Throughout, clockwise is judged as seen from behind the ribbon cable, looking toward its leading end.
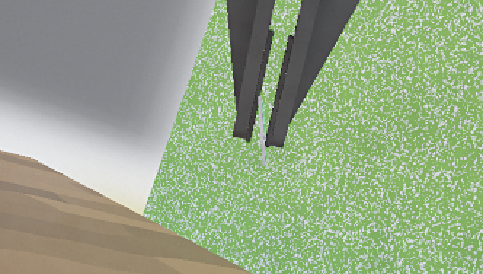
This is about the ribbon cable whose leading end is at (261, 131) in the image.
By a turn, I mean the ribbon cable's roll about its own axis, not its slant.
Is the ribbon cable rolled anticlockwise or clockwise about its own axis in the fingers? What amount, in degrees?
Clockwise, 16°
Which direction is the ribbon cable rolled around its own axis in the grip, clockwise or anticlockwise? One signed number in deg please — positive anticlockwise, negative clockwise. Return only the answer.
-16
